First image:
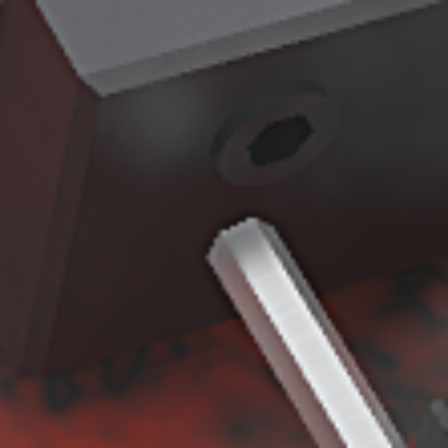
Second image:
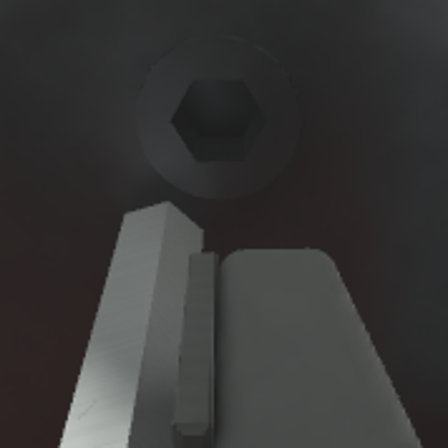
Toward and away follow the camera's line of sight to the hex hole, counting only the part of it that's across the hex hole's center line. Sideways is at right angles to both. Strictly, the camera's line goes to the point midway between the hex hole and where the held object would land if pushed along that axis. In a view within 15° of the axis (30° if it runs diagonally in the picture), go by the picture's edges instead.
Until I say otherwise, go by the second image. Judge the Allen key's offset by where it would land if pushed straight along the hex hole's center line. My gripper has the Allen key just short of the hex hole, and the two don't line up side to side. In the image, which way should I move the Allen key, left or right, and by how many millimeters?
Right, 4 mm

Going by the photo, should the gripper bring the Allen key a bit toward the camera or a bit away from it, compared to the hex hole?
A bit toward the camera, 10 mm.

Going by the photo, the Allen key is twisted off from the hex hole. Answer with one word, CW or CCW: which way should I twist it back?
CW

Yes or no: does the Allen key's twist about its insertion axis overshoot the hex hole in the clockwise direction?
No
